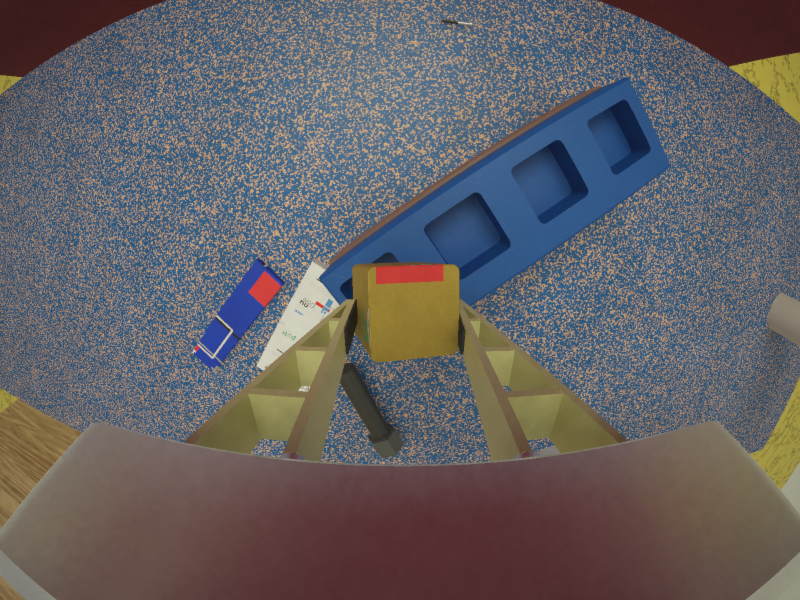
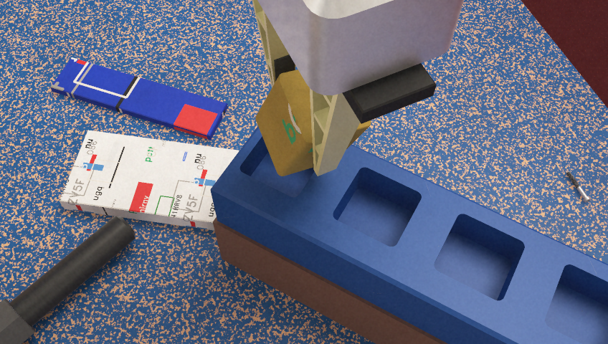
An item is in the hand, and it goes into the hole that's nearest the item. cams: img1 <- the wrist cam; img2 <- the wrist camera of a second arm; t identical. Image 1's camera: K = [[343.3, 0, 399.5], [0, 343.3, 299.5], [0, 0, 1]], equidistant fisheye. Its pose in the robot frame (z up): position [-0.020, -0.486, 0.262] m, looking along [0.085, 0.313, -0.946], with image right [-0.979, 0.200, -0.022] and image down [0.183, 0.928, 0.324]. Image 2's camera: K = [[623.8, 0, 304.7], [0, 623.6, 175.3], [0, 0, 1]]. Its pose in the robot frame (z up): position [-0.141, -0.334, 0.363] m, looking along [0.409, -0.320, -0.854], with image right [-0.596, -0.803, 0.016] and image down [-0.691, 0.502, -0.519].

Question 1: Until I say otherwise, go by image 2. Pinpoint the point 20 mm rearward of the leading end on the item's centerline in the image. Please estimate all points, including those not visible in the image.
(309, 121)
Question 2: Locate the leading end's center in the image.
(296, 137)
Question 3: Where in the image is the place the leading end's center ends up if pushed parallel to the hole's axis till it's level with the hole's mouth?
(296, 162)
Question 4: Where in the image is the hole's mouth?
(283, 159)
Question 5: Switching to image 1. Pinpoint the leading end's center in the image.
(388, 298)
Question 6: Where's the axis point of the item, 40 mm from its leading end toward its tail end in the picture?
(414, 312)
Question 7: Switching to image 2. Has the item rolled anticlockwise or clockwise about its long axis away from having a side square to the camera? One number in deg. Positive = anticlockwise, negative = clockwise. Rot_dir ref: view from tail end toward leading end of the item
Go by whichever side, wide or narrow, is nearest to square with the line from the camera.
-33
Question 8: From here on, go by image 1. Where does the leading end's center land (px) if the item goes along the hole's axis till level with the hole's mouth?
(391, 285)
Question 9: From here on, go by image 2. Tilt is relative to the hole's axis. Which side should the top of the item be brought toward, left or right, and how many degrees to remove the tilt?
Left, 17°
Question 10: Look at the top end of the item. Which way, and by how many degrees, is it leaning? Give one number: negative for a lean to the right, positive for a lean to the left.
-17°
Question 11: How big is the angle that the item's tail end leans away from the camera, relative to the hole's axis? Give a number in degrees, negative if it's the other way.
-11
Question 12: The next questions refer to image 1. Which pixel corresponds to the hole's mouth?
(382, 294)
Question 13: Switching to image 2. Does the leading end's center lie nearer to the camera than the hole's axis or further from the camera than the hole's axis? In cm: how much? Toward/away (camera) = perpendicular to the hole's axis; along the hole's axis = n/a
nearer, 0.19 cm
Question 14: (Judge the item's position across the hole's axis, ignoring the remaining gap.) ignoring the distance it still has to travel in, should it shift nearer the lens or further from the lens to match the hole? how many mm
further from the lens, 1.9 mm
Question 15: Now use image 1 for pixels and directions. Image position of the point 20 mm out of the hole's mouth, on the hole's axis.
(379, 307)
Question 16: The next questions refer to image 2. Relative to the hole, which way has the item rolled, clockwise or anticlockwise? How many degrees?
clockwise, 36°
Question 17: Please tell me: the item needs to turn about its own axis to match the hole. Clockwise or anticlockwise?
anticlockwise
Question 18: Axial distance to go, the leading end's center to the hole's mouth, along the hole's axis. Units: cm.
2.26 cm
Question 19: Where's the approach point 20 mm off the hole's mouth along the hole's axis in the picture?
(283, 137)
